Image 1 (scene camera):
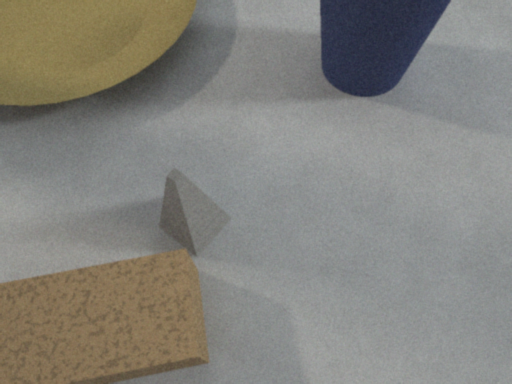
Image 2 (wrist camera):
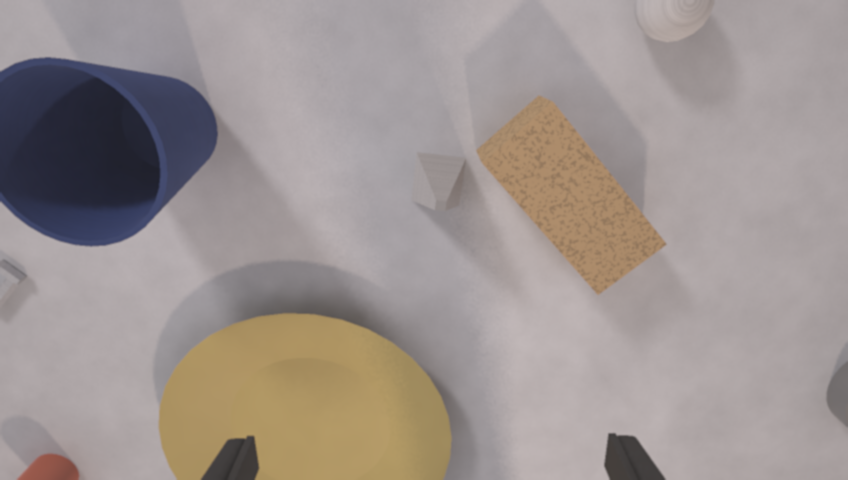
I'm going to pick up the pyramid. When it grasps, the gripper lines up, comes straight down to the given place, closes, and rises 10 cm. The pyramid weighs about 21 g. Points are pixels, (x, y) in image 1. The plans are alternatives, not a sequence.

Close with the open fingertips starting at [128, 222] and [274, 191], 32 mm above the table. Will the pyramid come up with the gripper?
No.

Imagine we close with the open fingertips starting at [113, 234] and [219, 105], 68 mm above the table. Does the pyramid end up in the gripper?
No.

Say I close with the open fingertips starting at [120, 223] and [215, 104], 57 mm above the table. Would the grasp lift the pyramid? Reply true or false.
false
